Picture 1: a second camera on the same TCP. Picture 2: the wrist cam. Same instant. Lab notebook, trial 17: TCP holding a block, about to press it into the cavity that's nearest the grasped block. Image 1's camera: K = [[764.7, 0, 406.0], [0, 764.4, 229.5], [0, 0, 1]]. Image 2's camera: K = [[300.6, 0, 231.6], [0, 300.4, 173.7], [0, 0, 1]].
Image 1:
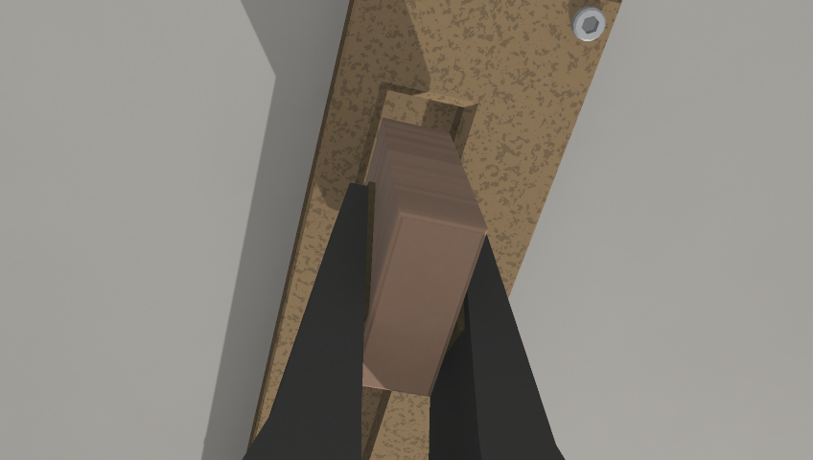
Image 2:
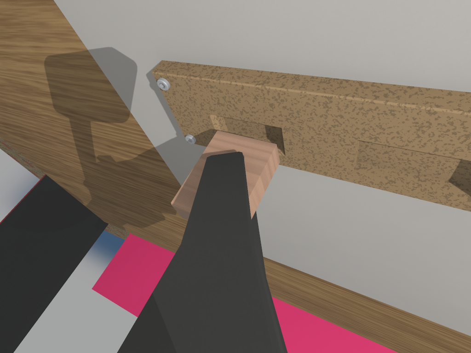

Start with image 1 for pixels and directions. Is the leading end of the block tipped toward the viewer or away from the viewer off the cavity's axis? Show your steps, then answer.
If it were straight, the block would be seen about 26° from end-on
It's seen about 24° from end-on
Its tail end leans 26 - 24 = 2° toward the viewer, so its leading end points away from the viewer
Answer: away
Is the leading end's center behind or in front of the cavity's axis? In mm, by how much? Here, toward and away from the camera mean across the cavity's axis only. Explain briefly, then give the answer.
Image 1: leading end at (395, 195), cavity at (405, 178)
Image 2: leading end at (249, 144), cavity at (247, 135)
Let g be the gap along the axis, d the offset away from image 1's camera, and s the offset to the right in image 1
s ≈ -2.8 mm
In image 1 it looks 2.7 mm out along the axis: 0.42 g + 0.91 d + 0.02 s = 2.7
In image 2 it looks 3.5 mm out along the axis: 0.82 g - 0.48 d - 0.3 s = 3.5
Solving: g = 3.9 mm, d = 1.2 mm
Answer: behind, 1.2 mm
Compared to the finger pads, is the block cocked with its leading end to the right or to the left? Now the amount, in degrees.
right, 2°
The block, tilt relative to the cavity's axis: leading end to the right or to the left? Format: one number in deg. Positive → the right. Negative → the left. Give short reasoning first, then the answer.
Leading end at (395, 195)
30 mm back along its center line: (408, 266)
If it were straight, that would be at (413, 271)
The difference has a component of 4.2 px to the left
At about 5.91 px/mm, that's 4.2 / 5.91 = 0.7 mm
Its tail end leans asin(0.7 / 30) = 1° that way, so its leading end points to the right
Answer: 1
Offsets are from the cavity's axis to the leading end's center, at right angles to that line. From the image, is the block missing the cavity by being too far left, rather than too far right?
Yes
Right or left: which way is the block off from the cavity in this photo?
It's off to the left.
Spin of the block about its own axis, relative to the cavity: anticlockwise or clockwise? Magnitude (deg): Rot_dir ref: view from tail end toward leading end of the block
0°
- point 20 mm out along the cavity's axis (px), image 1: (418, 222)
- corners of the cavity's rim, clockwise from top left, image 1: (388, 93), (466, 110), (421, 254), (349, 241)
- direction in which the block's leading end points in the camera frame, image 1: [-0.08, -0.44, 0.89]
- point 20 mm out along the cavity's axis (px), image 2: (229, 166)
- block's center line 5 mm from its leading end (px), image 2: (244, 152)
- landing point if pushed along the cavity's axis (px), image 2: (252, 139)
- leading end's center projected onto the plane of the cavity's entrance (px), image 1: (394, 187)
